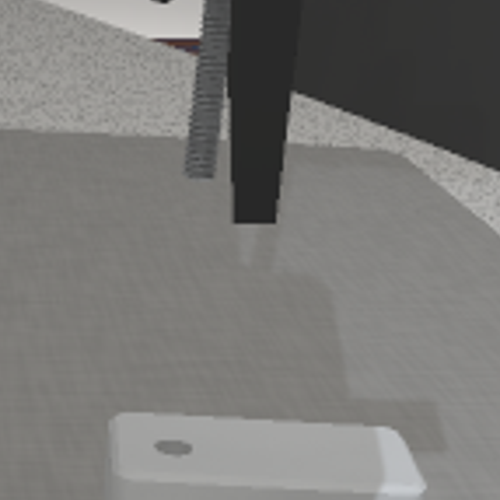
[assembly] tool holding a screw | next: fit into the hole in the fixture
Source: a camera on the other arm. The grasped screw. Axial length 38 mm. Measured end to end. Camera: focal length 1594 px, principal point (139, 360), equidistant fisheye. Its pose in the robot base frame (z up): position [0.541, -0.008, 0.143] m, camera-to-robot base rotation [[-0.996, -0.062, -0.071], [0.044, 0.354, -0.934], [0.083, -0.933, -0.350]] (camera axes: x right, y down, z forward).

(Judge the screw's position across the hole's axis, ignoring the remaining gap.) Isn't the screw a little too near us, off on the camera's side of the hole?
No
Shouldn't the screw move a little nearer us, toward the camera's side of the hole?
Yes
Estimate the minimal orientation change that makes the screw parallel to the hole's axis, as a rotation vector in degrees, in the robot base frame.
[2, 1, 0]
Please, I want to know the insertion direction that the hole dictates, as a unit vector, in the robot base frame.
[0.00, 0.00, -1.00]
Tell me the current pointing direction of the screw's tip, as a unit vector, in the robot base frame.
[0.02, -0.03, -1.00]
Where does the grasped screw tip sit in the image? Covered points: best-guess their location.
(198, 177)
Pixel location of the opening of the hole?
(173, 447)
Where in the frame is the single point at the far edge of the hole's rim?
(174, 440)
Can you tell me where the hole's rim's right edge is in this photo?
(192, 449)
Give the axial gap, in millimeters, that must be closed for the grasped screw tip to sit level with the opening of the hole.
50.6 mm
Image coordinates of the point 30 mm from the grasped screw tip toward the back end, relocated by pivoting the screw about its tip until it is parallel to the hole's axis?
(214, 9)
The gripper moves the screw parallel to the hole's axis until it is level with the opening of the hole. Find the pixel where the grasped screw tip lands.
(172, 441)
